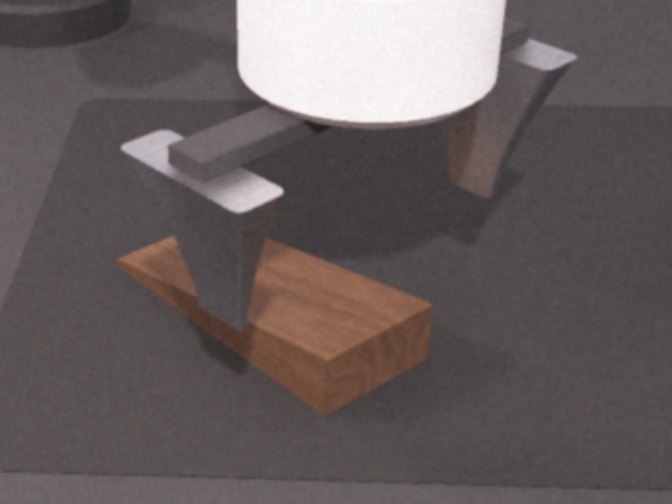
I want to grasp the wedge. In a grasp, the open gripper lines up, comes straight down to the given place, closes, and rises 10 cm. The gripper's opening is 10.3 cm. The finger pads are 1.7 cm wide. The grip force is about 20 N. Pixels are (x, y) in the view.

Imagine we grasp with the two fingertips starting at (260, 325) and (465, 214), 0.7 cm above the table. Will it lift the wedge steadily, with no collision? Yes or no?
No
